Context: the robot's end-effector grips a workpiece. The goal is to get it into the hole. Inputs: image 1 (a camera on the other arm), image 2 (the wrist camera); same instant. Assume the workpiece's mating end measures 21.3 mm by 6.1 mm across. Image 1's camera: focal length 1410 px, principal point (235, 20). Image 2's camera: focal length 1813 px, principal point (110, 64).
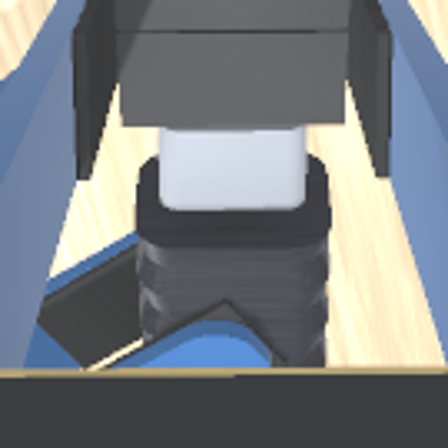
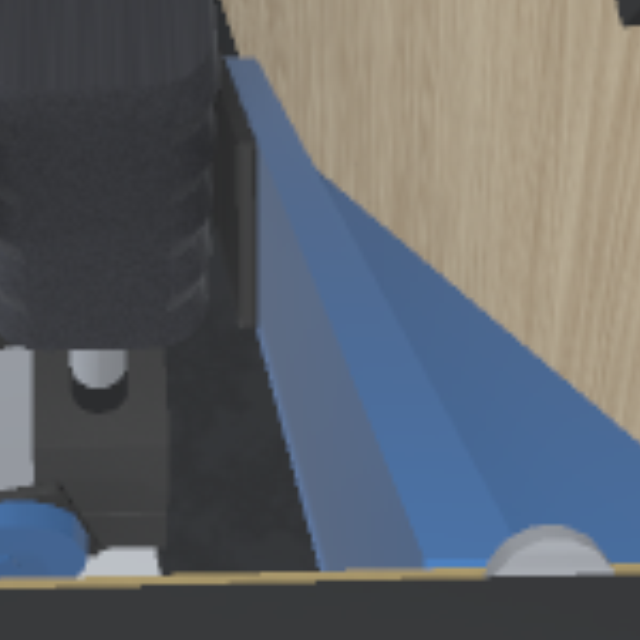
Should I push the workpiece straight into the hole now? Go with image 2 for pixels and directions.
Yes. It's lined up and straight, so push it straight in.
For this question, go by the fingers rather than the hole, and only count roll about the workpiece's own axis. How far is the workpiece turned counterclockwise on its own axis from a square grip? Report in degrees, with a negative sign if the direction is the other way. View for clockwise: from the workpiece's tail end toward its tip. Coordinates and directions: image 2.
0
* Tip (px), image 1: (232, 119)
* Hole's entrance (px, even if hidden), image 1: (232, 94)
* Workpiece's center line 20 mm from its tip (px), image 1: (233, 231)
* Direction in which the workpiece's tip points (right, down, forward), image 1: [-0.01, -0.86, -0.51]
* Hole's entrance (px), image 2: (98, 332)
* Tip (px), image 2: (97, 312)
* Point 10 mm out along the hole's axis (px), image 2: (97, 281)
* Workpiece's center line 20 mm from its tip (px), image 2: (95, 203)
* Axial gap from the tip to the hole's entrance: 4.1 mm
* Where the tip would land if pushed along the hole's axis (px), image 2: (97, 333)
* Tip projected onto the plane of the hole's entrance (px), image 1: (231, 95)
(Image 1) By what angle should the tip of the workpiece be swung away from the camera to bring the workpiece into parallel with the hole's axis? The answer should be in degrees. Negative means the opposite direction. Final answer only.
0
